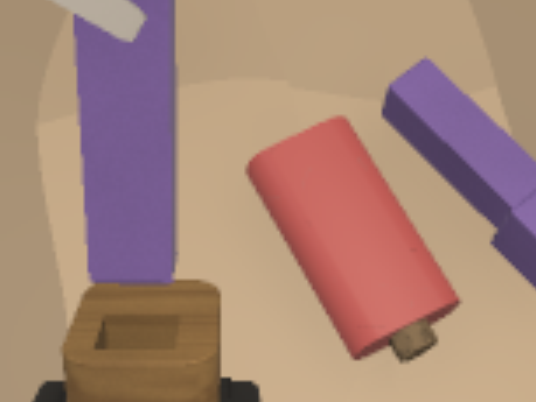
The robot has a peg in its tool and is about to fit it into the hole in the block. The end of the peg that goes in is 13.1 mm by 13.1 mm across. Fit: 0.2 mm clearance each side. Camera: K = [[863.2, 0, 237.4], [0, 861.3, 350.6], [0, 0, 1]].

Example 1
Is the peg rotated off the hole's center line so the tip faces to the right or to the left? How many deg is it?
1° left

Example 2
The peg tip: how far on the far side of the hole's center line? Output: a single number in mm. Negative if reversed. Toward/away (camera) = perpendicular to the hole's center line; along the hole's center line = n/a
0.0

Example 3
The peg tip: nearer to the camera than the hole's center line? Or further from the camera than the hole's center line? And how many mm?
0.0 mm

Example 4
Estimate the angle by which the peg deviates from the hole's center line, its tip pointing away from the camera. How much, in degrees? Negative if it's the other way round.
0

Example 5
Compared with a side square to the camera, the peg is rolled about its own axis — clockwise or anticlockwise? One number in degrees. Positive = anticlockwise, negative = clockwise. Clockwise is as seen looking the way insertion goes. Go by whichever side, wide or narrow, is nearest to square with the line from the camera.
-7
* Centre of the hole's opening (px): (138, 330)
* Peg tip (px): (135, 270)
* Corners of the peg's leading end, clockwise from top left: (104, 257), (173, 259), (168, 285), (94, 283)
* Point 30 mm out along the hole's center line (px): (128, 155)
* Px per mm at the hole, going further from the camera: 2.5
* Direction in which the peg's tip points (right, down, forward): [-0.02, 0.89, 0.45]
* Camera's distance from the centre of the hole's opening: 14.7 cm
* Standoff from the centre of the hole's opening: 10.9 mm
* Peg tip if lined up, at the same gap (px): (135, 270)
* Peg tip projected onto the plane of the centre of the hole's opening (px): (138, 330)
